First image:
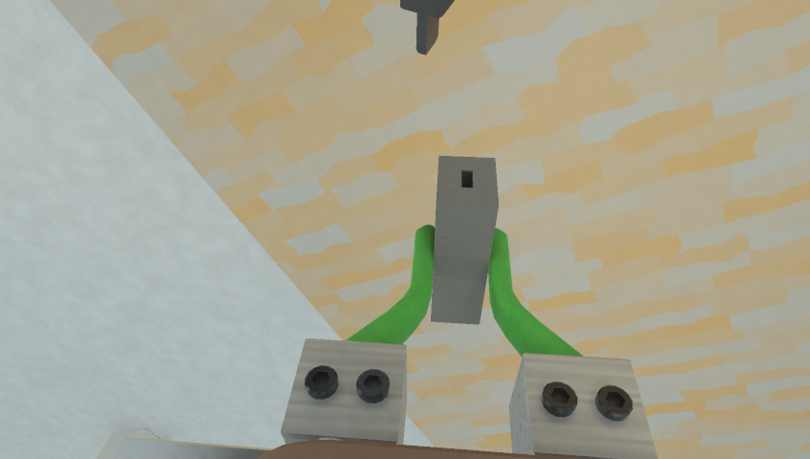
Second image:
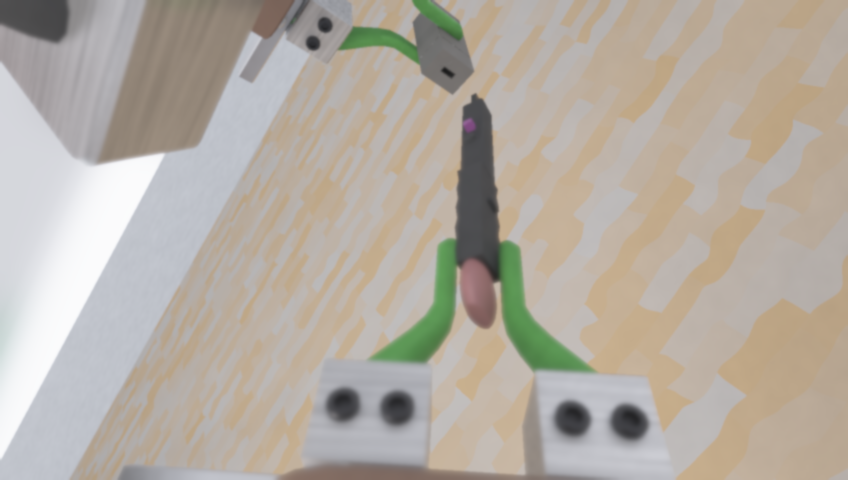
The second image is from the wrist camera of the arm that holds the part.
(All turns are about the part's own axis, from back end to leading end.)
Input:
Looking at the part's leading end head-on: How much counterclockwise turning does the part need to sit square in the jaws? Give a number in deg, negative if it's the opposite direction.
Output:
30

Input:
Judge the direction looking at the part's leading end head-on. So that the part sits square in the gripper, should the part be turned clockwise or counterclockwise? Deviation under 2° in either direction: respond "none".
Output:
Counterclockwise
